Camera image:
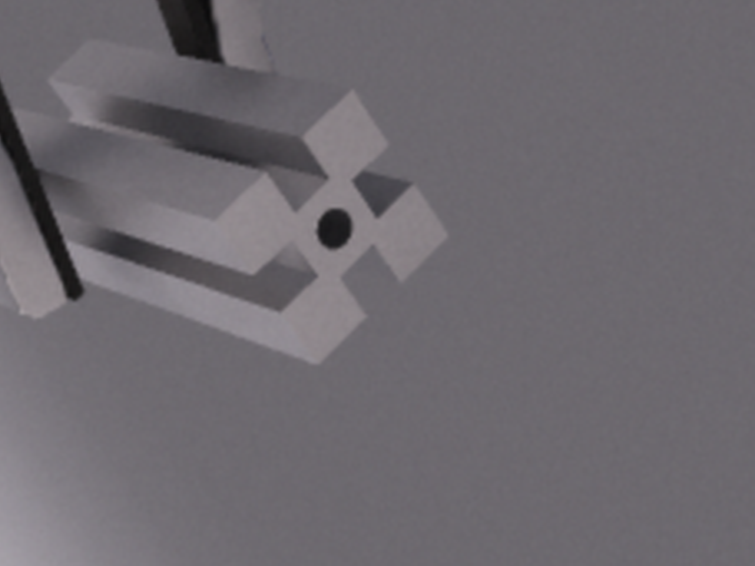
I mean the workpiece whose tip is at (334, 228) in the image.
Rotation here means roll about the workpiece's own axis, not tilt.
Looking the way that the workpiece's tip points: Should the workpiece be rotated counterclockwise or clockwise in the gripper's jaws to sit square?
counterclockwise
